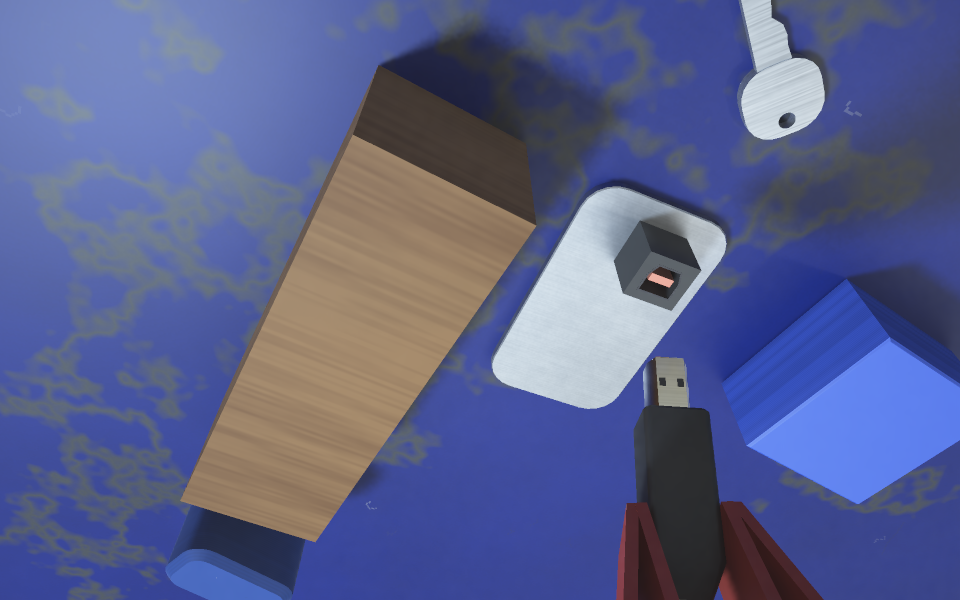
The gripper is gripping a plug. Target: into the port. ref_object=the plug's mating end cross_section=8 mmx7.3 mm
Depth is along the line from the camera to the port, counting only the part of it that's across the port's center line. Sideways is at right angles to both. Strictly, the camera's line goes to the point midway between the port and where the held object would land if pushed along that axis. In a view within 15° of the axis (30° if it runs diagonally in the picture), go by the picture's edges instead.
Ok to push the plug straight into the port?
Not yet. Swing the plug's rear end 12° right and 18° toward the camera, pivoting on its leading end. Turn it 23° clockwise, as seen from its rear end. Move the plug 5 mm right and 8 mm away from the camera. Then slide it straight in.
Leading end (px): (665, 365)
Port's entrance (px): (661, 282)
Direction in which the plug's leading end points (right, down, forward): [0.07, -0.84, 0.54]
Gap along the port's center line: 37 mm
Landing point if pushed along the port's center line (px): (633, 265)
